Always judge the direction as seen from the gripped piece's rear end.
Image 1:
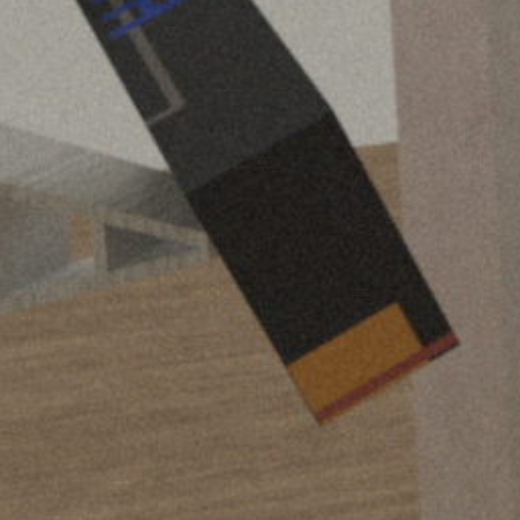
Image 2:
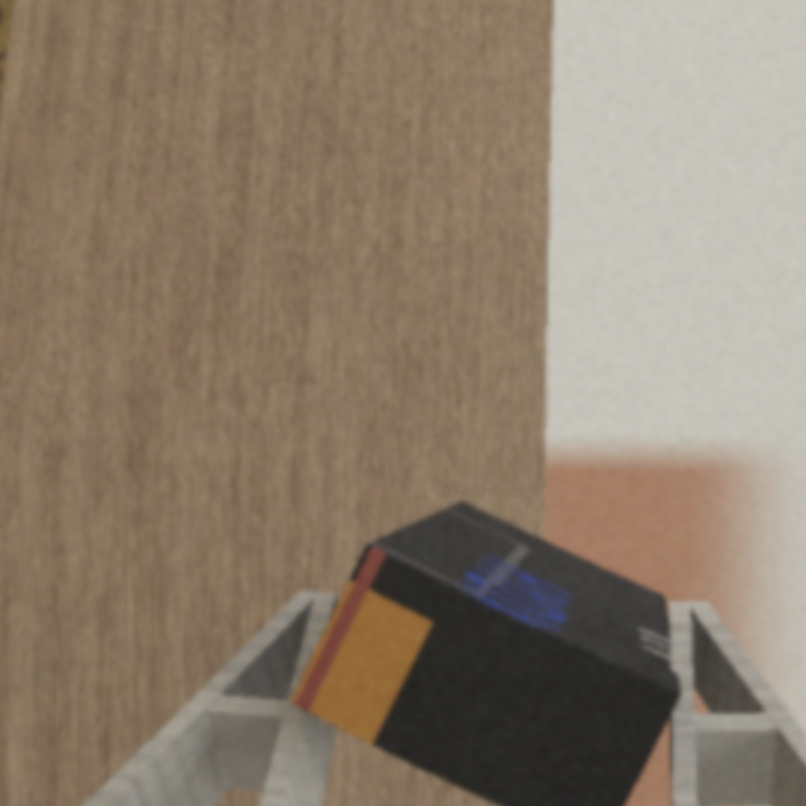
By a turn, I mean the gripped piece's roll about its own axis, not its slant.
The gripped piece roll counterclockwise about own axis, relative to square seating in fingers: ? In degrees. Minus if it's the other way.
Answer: -25
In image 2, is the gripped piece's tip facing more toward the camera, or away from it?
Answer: Away
